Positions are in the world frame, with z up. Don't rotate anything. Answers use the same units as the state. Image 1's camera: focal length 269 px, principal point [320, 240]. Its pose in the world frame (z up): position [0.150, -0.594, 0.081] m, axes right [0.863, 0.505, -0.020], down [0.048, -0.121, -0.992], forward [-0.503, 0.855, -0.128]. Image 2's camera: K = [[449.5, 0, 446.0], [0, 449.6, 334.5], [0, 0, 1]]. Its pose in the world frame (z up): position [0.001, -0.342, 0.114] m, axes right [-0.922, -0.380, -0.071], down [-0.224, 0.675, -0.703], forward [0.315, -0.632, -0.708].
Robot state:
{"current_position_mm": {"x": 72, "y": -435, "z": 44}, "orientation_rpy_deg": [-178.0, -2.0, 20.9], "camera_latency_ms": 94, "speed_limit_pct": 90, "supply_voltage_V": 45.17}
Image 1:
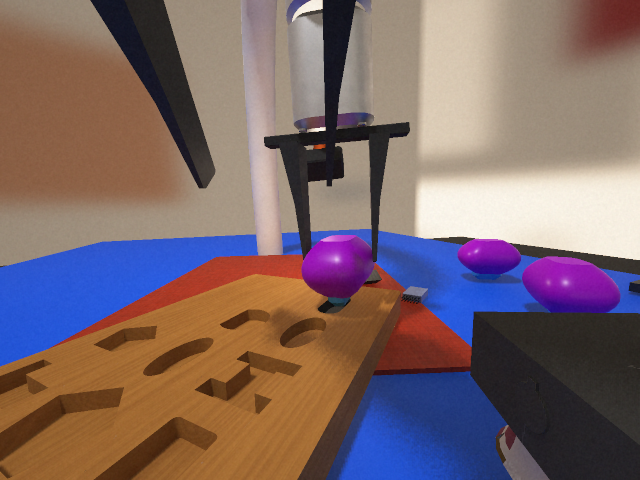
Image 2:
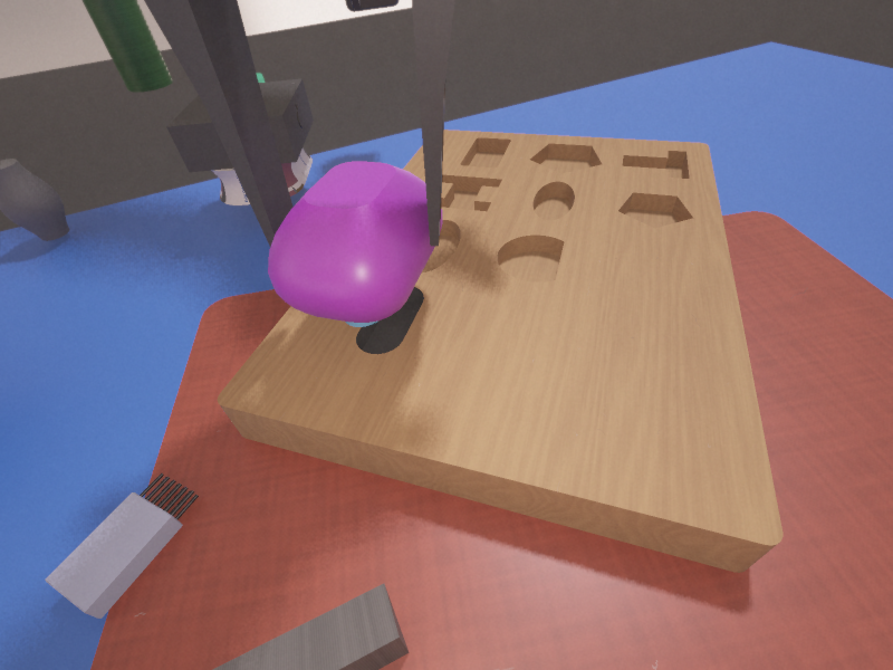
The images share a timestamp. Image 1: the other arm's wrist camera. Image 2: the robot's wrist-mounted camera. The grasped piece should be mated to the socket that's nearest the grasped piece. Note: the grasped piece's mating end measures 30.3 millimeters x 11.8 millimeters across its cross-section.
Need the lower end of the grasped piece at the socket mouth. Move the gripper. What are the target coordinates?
{"x": 66, "y": -435, "z": 41}

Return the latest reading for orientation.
[-178.0, -2.0, 20.9]

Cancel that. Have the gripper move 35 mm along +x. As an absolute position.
{"x": 107, "y": -435, "z": 44}
